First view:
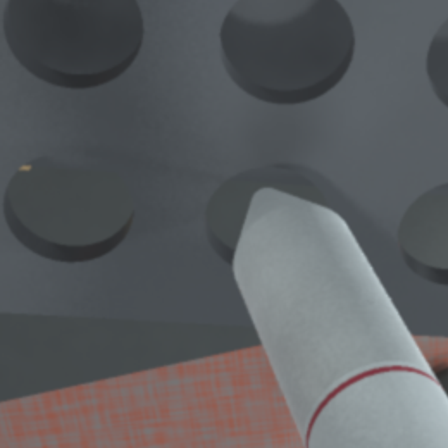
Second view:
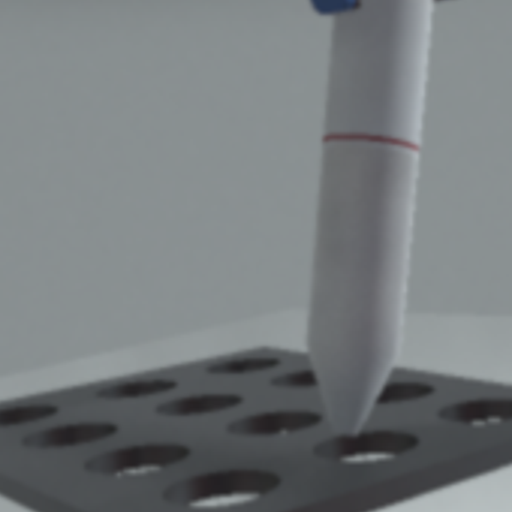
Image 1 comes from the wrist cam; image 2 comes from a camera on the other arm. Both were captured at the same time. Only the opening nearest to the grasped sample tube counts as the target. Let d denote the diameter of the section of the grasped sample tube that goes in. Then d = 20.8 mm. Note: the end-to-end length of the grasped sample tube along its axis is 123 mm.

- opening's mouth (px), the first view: [267, 221]
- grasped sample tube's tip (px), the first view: [265, 200]
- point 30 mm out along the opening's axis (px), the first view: [270, 320]
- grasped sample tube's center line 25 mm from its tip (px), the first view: [303, 277]
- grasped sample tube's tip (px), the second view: [345, 433]
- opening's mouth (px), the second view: [366, 445]
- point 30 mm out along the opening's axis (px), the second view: [353, 308]
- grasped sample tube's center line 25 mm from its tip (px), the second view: [355, 319]
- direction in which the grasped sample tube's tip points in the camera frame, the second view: [-0.09, 0.99, 0.08]
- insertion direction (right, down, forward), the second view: [0.08, 0.97, 0.24]
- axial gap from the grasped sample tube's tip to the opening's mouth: 2 mm
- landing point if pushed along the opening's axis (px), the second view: [346, 442]
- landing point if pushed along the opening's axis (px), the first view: [265, 194]

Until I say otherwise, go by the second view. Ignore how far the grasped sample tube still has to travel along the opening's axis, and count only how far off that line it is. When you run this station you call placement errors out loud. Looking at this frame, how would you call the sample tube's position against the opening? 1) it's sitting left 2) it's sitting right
1

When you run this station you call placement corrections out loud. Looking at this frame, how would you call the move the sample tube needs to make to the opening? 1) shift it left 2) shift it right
2

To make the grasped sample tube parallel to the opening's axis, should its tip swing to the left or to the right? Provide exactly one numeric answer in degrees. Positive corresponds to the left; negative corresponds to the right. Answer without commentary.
-10.6

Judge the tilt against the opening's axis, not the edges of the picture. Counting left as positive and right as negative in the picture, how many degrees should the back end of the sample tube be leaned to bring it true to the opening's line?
10.6°

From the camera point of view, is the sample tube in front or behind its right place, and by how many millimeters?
Behind, 4 mm

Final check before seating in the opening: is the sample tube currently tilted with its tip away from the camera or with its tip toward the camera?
It is tilted with its tip 9.0° toward the camera.

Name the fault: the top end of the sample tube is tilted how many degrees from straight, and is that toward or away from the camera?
9.0 degrees away from the camera
